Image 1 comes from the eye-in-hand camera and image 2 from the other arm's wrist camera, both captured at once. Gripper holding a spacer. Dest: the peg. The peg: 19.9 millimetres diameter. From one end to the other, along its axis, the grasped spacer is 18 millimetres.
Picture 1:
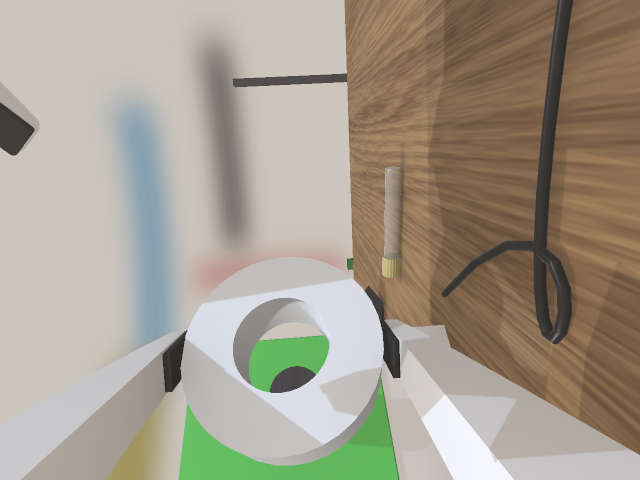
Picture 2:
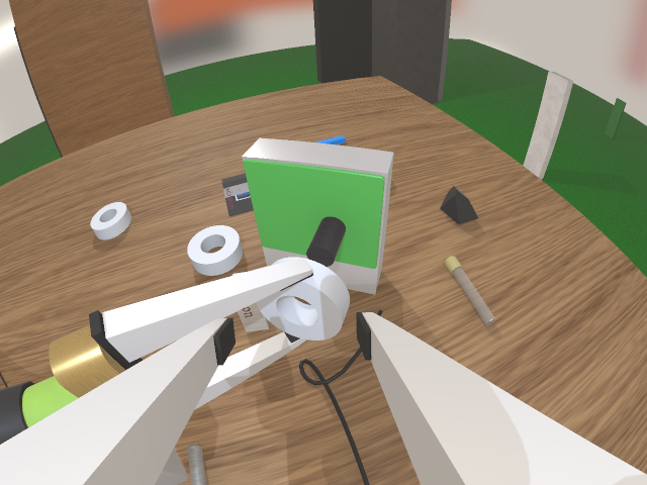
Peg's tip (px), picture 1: (296, 392)
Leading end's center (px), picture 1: (291, 362)
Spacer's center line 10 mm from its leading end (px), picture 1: (285, 351)
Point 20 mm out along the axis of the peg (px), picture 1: (293, 375)
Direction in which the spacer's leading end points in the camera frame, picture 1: [0.10, 0.58, 0.81]
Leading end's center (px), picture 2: (307, 290)
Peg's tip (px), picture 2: (320, 256)
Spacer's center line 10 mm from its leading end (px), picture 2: (301, 302)
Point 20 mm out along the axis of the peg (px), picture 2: (310, 278)
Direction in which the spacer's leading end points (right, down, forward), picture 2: [0.31, -0.60, 0.74]
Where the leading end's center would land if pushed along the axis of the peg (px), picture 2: (321, 257)
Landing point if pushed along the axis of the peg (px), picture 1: (296, 390)
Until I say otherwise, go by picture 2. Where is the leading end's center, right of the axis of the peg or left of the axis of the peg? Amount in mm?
0.9 mm right
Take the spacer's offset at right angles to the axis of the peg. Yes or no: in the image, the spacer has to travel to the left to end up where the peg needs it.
Yes
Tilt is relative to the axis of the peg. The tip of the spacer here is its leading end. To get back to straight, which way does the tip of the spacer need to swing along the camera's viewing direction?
Toward the camera
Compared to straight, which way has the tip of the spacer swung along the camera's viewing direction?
Away from the camera
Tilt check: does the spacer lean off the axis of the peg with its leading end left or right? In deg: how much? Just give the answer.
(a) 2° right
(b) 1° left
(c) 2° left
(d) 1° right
a
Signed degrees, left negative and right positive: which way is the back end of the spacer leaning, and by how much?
-2°
